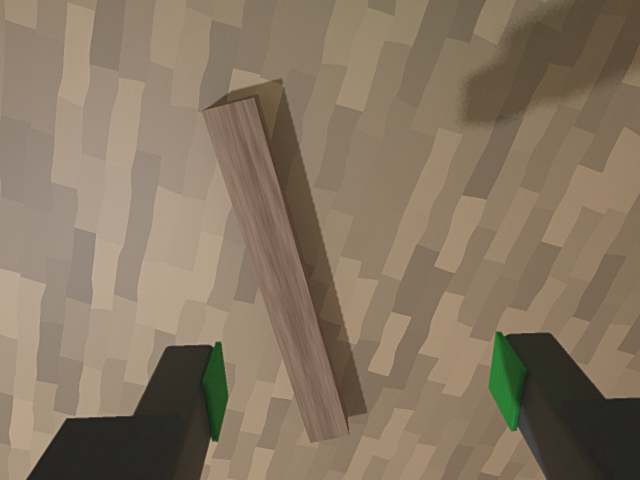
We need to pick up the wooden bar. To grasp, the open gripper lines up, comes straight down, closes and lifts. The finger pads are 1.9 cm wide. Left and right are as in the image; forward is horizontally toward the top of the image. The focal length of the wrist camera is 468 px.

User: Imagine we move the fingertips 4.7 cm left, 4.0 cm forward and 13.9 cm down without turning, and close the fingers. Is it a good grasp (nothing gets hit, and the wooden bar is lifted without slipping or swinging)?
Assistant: Yes

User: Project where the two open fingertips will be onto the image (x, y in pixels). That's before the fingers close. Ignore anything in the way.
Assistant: (173, 136) and (316, 131)

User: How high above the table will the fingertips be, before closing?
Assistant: 0.4 cm

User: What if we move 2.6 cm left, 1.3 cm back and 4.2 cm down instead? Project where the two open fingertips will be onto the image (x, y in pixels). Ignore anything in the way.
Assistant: (177, 325) and (376, 318)

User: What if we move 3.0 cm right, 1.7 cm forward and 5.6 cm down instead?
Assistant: (326, 236) and (523, 229)

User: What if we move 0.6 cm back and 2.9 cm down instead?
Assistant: (241, 330) and (458, 322)
